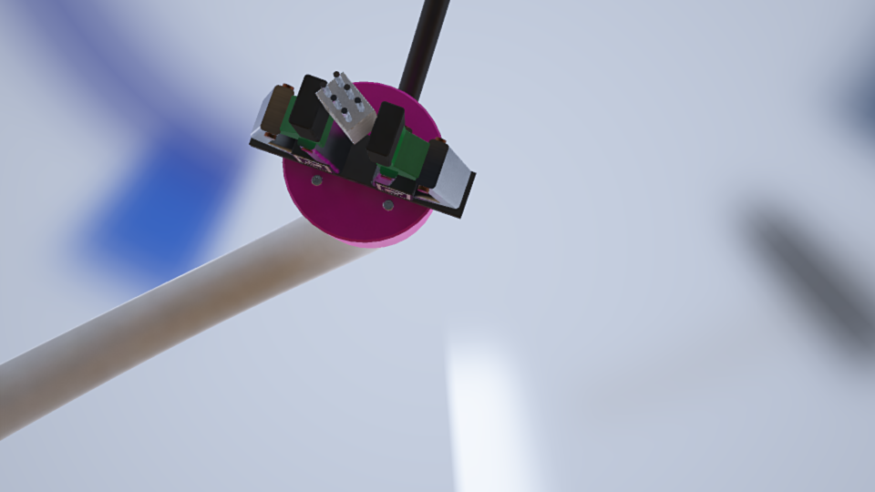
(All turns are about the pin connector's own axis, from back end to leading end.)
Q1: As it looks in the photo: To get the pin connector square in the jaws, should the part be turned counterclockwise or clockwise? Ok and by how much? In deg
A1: counterclockwise, 31.9°
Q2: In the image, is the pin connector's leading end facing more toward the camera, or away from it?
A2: toward
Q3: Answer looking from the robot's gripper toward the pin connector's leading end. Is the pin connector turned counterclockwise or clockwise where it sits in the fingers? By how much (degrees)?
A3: counterclockwise, 31.9°
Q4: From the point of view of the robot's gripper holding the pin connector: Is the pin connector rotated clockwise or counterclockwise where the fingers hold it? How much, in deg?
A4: counterclockwise, 31.9°
